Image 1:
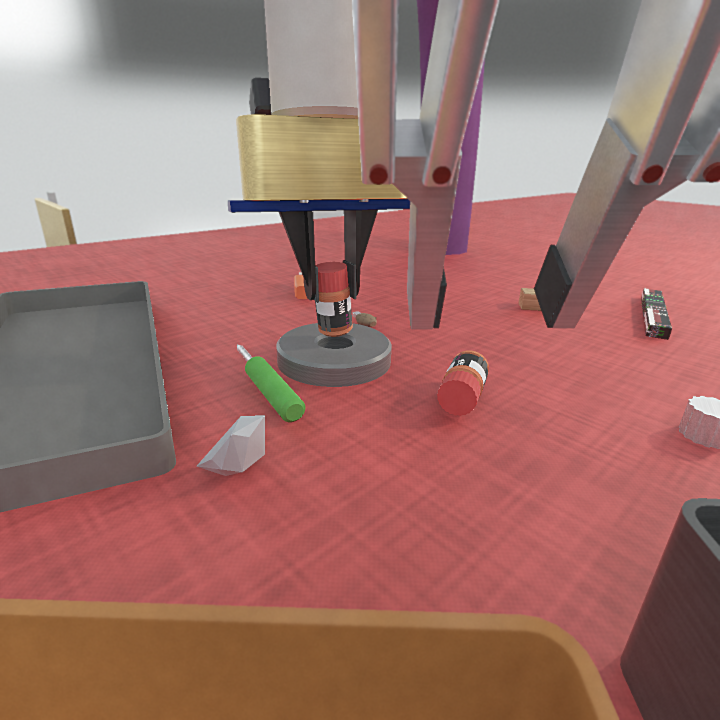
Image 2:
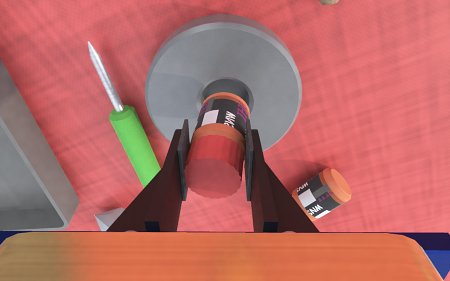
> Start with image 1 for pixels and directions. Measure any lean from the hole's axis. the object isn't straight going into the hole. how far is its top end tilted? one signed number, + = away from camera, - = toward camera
-5°

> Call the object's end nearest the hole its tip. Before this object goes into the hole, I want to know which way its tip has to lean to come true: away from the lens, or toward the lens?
Toward the lens

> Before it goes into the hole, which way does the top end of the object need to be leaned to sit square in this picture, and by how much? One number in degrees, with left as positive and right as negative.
-5°

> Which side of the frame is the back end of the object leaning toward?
Left
